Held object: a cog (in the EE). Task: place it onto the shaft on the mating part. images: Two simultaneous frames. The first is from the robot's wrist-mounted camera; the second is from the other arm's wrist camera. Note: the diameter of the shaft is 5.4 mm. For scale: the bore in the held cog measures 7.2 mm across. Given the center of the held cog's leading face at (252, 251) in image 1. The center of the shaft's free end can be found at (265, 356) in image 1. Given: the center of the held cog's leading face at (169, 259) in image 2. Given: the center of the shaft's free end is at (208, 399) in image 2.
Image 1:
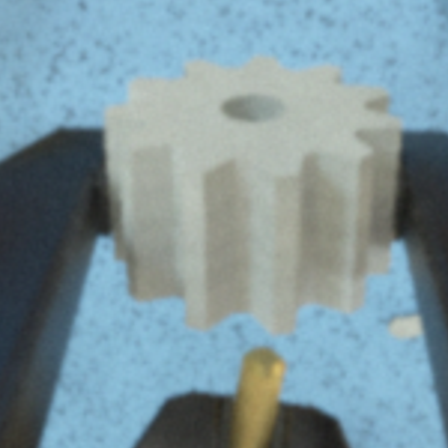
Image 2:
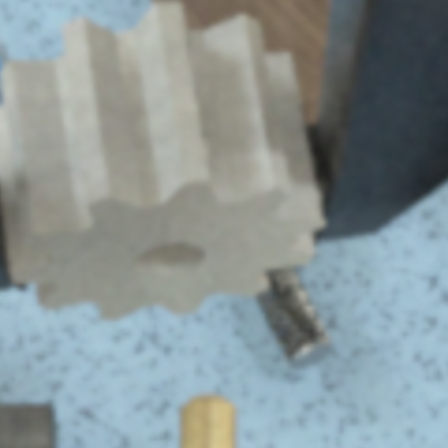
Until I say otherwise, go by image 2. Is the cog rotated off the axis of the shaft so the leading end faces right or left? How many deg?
right, 9°

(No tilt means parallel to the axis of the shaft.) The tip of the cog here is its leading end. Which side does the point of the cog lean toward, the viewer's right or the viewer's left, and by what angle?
The viewer's right, 9°
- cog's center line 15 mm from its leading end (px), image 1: (253, 131)
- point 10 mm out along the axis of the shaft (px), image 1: (279, 288)
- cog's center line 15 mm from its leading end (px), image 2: (147, 123)
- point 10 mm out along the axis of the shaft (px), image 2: (208, 301)
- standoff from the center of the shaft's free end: 14.4 mm
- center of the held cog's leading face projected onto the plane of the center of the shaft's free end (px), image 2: (167, 399)
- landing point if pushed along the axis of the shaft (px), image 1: (233, 352)

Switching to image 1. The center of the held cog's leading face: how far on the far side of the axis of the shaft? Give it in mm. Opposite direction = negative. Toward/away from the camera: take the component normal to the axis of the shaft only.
-0.5

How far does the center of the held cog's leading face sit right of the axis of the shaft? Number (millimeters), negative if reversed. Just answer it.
-3.9

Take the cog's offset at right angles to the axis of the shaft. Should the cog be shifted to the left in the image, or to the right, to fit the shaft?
It should be shifted to the right.
